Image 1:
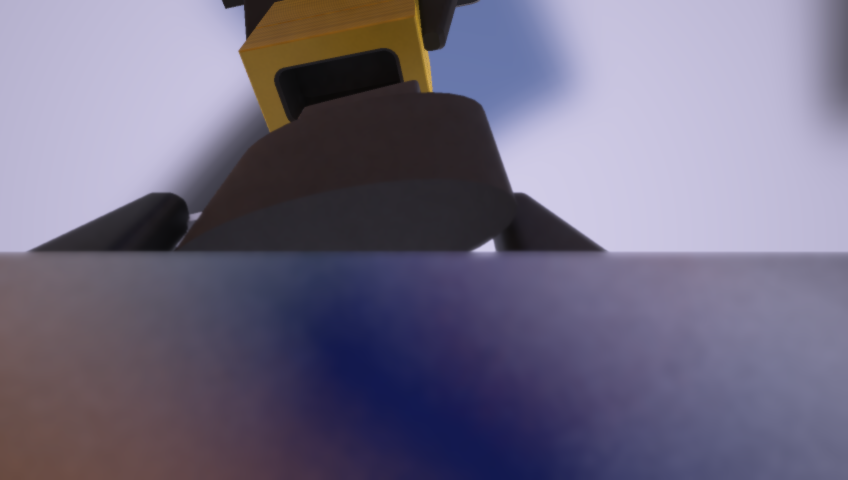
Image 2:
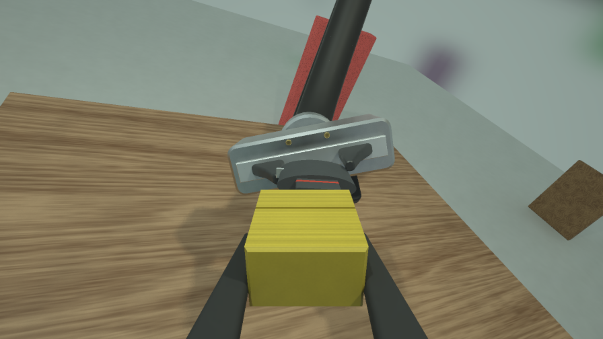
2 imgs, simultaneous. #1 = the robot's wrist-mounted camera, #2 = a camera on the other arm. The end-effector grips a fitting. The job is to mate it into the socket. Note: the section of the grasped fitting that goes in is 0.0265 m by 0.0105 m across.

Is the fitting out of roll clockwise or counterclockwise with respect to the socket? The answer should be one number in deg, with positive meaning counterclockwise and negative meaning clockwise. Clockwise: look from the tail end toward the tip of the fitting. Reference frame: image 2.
3

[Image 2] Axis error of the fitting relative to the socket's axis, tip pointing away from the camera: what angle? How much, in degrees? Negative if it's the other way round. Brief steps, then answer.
Tip at [317, 196]
50 mm back along its center line: [314, 172]
If it were straight, that would be at [314, 165]
The difference has a component of 7.1 px away from the camera
At about 1.26 px/mm, that's 7.1 / 1.26 = 5.6 mm
Its tail end leans asin(5.6 / 50) = 6° that way, so its tip points towards the camera
Final answer: -6

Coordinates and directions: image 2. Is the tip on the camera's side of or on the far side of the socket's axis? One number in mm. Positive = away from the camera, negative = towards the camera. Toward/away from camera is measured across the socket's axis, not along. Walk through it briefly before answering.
Tip at [317, 196], socket at [304, 213]
Gap along the axis ≈ 18.9 mm
Pushed straight in, it lands at [319, 213]
Its miss has a component of 0.9 px away from the camera
Scale that way ≈ 1.68 px/mm
Offset = 0.9 / 1.68 = 0.5 mm
Final answer: 0.5

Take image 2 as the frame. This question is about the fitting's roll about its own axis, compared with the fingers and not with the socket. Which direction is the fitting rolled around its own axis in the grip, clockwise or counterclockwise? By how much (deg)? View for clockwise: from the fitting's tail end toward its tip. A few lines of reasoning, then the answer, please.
Across its tip, its midline runs from [296, 195] to [339, 197]
Square in the fingers, that would run from [296, 200] to [339, 193]
So it's rolled about 14° counterclockwise
Final answer: 14° counterclockwise
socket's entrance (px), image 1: [341, 88]
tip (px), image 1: [366, 114]
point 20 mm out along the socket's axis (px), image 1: [332, 122]
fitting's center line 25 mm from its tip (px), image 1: [356, 155]
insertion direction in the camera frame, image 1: [-0.03, -0.60, 0.80]
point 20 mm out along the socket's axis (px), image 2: [304, 195]
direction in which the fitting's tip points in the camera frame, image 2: [-0.01, 0.27, -0.96]
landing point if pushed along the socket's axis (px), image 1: [370, 83]

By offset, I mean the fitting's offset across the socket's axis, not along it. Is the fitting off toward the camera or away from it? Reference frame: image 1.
toward

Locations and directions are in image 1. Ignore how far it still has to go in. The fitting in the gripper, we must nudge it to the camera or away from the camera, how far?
Away from the camera, 3.3 mm.
